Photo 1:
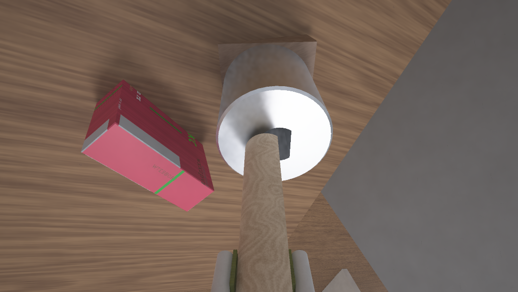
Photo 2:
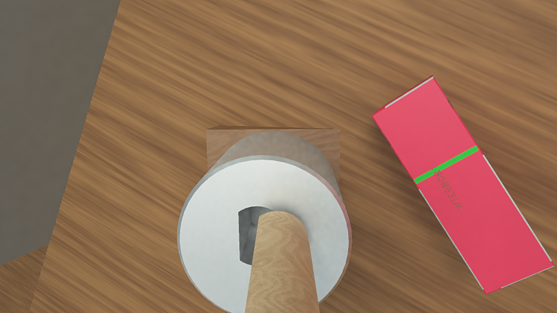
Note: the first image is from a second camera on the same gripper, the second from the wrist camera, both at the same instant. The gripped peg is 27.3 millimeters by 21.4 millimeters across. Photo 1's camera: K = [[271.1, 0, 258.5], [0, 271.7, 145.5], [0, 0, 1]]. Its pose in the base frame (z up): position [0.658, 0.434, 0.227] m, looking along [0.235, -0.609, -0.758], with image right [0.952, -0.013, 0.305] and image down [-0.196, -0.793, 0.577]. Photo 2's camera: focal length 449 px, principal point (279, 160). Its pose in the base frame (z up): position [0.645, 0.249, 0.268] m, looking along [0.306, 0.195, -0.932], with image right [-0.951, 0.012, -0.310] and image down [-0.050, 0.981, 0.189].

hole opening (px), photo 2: (257, 236)
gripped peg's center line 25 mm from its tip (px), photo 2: (276, 266)
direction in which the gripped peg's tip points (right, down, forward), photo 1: [0.00, -0.59, 0.80]
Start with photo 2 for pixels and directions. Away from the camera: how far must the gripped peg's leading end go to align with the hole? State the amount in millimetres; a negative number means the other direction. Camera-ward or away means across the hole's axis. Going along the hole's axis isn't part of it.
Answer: +1.9
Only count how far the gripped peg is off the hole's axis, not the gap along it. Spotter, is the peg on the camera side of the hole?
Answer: Yes
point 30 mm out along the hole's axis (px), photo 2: (250, 264)
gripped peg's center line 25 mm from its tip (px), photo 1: (266, 175)
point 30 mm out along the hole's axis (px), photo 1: (283, 175)
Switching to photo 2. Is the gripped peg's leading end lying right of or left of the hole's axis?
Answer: right
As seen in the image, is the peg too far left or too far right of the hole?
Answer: Too far right
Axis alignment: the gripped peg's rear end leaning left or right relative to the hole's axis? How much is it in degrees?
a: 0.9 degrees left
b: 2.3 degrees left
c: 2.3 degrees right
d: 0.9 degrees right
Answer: c
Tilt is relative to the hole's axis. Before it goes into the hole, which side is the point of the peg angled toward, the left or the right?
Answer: It's angled toward the left.
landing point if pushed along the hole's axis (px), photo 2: (277, 236)
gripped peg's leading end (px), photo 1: (265, 150)
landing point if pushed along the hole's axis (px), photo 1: (265, 145)
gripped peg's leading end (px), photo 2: (277, 240)
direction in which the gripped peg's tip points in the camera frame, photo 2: [0.01, -0.21, 0.98]
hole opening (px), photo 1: (278, 144)
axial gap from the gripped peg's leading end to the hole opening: 5.2 mm
